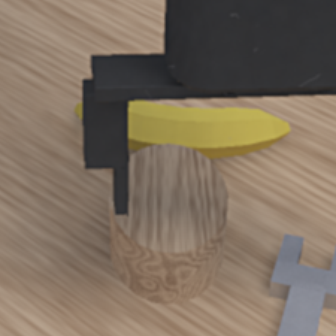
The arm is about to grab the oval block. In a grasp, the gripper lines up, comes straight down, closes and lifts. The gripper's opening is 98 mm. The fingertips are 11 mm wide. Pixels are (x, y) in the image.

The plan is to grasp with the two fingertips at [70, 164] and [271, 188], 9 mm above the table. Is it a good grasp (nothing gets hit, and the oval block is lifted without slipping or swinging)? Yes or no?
No
